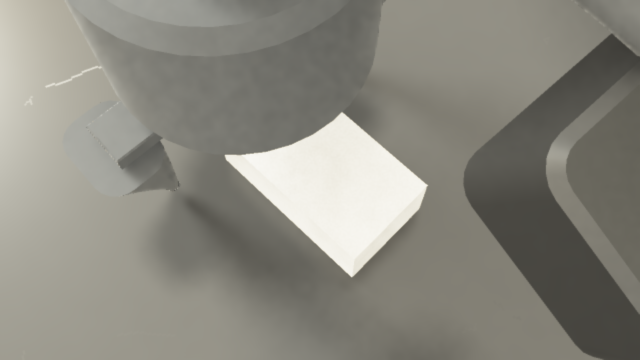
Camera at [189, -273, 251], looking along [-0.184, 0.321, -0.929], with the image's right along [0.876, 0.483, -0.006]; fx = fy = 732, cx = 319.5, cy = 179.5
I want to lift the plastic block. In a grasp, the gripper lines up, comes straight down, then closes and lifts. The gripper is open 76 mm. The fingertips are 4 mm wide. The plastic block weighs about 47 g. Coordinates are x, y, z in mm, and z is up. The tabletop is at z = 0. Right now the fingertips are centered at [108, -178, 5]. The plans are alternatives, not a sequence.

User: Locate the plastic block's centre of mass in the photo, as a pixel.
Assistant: [321, 171]

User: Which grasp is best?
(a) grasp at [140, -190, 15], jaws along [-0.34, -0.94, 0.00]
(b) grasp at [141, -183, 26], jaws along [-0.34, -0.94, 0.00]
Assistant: (a)

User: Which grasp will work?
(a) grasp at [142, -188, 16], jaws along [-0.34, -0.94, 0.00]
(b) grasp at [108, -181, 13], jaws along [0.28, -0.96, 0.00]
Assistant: (a)

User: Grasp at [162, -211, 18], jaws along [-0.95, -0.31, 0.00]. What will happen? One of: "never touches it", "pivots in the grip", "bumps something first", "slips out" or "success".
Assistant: slips out

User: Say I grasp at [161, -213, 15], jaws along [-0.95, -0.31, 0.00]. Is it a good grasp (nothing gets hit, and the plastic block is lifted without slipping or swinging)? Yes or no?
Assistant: No

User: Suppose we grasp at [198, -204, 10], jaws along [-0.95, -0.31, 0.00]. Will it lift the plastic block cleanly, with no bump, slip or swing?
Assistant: No.

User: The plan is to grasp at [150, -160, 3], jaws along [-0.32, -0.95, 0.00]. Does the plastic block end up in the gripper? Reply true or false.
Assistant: false

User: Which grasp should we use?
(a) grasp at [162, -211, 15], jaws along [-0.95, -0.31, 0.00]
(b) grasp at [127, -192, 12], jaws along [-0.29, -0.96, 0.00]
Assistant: (b)
